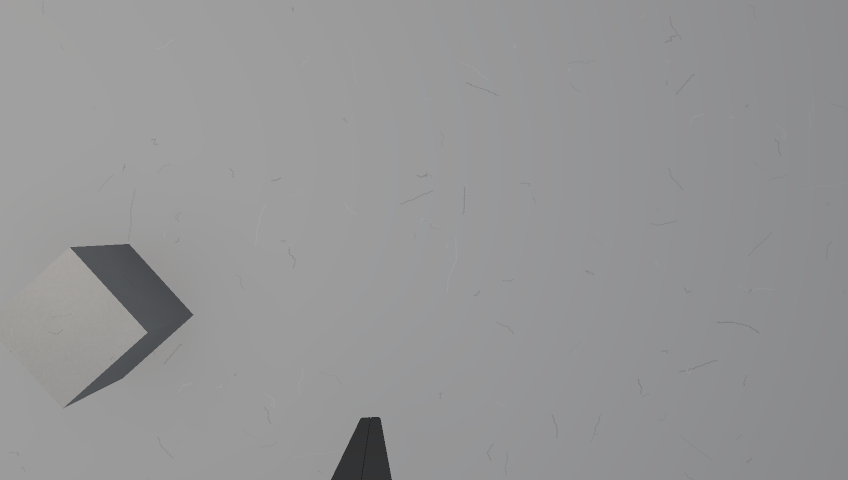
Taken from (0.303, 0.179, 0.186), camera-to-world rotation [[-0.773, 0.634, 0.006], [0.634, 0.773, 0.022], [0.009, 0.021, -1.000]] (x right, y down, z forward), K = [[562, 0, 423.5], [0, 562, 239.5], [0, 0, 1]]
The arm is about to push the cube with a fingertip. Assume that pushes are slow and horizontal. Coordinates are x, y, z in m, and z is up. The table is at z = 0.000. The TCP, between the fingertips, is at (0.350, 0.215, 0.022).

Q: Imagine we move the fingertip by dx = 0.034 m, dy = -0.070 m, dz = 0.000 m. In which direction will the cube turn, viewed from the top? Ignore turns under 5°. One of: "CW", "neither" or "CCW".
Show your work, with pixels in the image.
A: The push goes from (371, 425) to (127, 314).
In the image, it goes mostly left.
The center of mass is at (98, 318). Projected to the push's height, it's at (86, 322).
The push's line passes above the center of mass.
Pushing left, above the center of mass, turns it counterclockwise.
Answer: CCW

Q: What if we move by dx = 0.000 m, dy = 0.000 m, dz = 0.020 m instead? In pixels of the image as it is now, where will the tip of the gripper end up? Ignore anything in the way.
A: (364, 452)
